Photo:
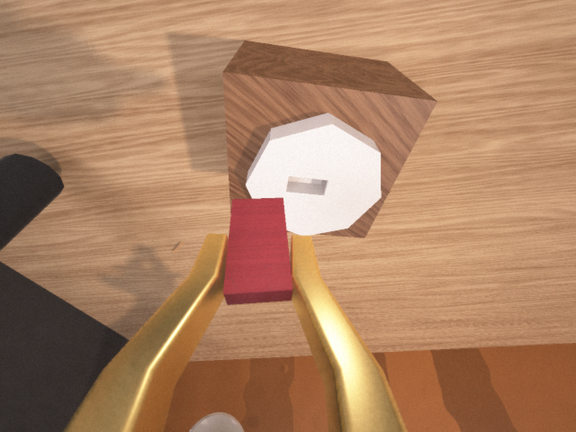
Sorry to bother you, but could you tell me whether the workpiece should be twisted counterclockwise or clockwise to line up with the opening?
Clockwise
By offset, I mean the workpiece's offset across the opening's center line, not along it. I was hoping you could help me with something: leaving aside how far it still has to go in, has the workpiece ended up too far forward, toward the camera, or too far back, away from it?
forward
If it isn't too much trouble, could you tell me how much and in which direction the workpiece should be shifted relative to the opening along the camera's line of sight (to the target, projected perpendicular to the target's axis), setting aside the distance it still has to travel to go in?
30.8 mm away from the camera
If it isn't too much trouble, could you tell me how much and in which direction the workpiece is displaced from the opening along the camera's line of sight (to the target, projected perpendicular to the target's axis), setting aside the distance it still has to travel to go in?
30.8 mm toward the camera
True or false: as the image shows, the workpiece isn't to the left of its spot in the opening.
False
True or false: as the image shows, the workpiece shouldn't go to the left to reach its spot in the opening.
True
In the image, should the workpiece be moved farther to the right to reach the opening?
Yes
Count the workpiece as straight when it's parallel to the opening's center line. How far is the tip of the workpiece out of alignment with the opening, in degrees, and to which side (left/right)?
4 degrees, left
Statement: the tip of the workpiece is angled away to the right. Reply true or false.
false
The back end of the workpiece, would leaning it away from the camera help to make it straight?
No
